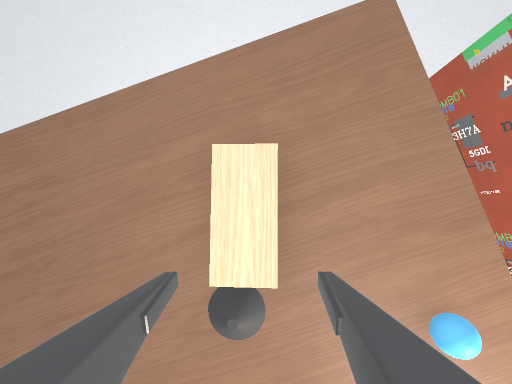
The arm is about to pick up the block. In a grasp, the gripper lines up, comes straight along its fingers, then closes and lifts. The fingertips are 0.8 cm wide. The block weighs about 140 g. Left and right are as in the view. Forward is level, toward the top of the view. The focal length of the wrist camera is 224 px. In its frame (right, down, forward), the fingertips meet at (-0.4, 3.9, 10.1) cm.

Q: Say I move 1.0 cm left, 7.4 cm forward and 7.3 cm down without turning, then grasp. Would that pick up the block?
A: Yes.

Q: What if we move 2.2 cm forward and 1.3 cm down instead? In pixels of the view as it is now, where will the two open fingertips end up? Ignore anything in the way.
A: (188, 228) and (311, 226)

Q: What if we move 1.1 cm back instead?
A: (177, 303) and (318, 303)
